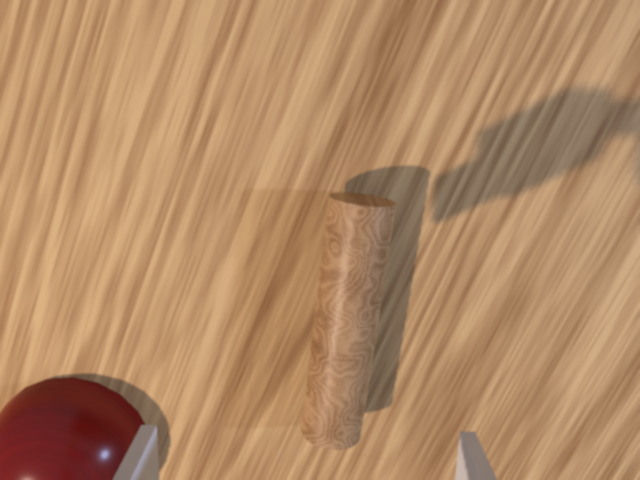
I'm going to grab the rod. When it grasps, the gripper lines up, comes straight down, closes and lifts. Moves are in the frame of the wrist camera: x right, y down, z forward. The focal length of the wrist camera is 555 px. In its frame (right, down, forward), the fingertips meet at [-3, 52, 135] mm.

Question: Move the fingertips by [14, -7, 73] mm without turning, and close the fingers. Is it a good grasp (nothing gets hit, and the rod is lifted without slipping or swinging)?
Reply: No.

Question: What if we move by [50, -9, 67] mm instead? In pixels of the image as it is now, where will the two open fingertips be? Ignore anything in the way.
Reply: [349, 356] and [547, 360]

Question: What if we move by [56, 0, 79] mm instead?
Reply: [364, 373] and [550, 377]

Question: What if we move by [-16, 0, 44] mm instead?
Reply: [148, 400] and [373, 404]

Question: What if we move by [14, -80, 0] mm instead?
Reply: [218, 122] and [514, 129]

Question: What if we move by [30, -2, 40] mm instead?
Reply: [292, 397] and [520, 401]
